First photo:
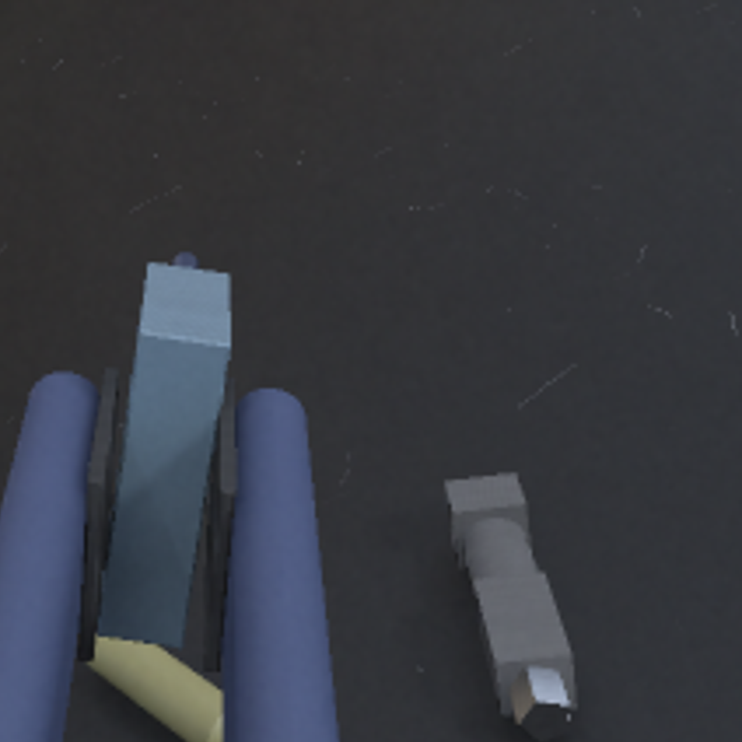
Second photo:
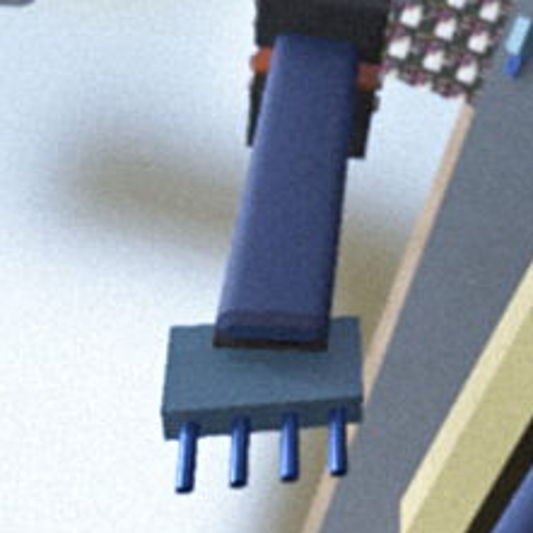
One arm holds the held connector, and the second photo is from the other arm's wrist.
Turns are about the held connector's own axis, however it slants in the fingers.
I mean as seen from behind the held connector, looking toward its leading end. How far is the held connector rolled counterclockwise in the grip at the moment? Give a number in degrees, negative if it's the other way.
-4.2
